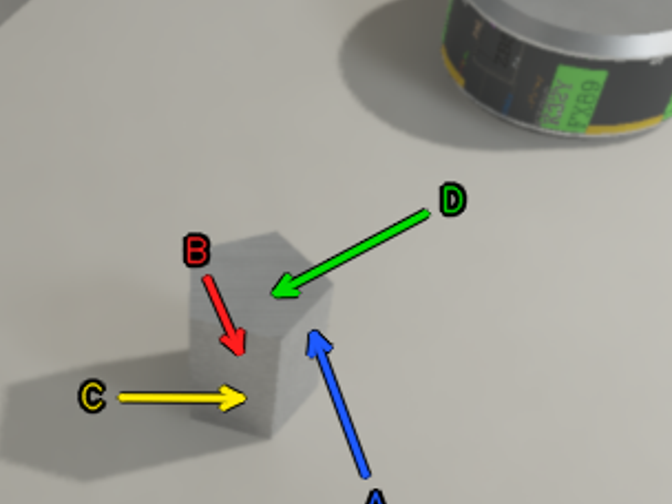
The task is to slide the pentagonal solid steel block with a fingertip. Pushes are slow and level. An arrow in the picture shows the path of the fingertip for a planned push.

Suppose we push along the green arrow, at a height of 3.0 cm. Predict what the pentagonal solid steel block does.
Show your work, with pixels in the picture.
The push goes from [425, 213] to [276, 293].
In the picture, it goes mostly left.
The center of mass is at [250, 338]. Projected to the push's height, it's at [252, 307].
The push's line passes through the center of mass.
Pushing left, through the center of mass, slides it with almost no turn.
Answer: It slides along with almost no turn.
